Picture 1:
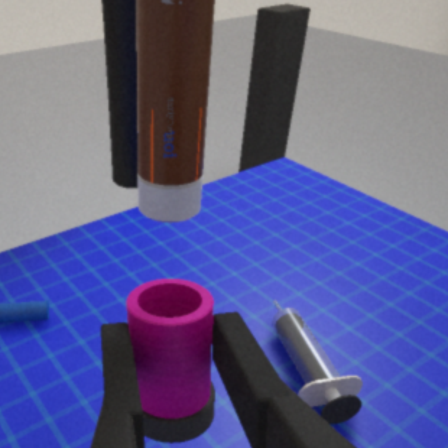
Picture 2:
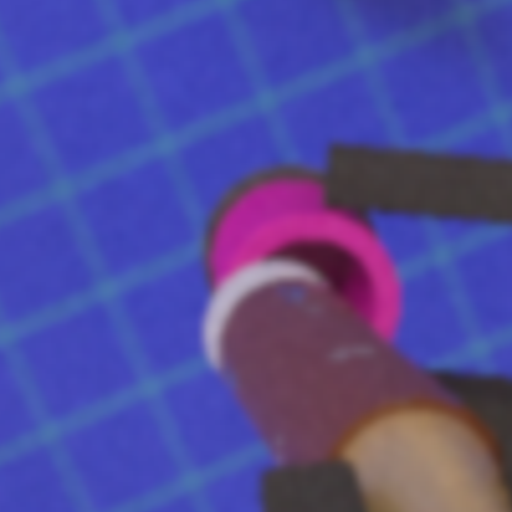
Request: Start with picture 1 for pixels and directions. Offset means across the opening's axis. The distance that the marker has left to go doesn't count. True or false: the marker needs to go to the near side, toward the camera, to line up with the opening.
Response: True

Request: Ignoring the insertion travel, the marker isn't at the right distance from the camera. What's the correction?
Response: Bring it closer to the camera.

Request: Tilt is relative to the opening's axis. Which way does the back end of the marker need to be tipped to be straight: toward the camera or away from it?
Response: The back end needs to be tipped away from the camera.

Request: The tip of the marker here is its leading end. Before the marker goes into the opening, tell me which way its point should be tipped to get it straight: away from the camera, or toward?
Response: Toward

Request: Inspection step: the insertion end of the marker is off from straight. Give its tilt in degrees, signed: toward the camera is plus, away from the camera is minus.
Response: -6°

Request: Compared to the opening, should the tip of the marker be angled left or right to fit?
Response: Right.
